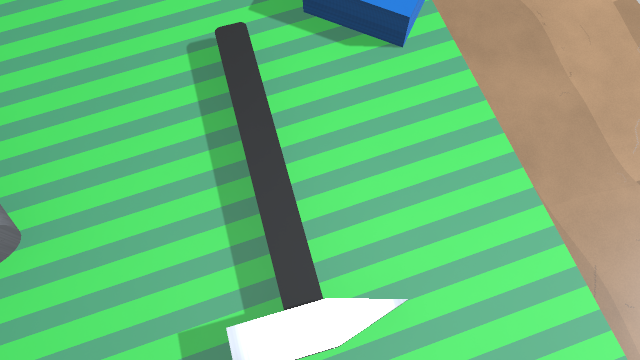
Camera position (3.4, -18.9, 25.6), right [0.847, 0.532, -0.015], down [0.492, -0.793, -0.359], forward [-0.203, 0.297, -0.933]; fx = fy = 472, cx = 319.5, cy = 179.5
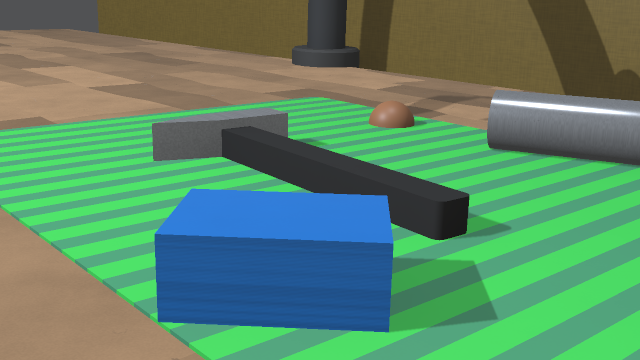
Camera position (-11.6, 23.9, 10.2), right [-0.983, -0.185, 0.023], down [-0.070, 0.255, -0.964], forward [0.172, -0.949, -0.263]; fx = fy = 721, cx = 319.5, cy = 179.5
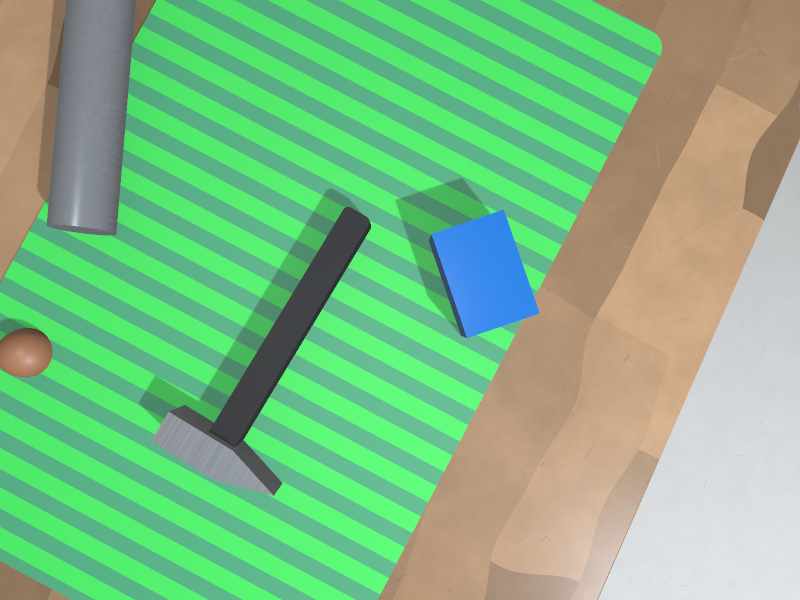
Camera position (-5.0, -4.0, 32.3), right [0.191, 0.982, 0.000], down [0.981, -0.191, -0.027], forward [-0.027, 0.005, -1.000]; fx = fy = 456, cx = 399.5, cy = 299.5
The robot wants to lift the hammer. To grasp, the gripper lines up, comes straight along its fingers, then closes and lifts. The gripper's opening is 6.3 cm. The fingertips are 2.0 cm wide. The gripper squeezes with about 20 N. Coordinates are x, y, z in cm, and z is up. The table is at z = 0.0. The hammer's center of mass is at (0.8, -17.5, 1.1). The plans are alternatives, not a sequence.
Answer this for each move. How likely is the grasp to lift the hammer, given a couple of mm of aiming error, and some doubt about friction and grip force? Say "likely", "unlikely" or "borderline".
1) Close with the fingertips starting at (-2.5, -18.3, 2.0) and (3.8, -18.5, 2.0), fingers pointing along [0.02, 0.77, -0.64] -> borderline
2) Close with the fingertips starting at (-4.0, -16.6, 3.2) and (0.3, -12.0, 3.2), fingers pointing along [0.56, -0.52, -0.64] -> unlikely
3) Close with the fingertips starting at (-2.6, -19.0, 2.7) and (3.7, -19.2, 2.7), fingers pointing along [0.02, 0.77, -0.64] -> unlikely
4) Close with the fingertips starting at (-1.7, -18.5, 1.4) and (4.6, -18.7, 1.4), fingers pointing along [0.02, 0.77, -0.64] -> likely
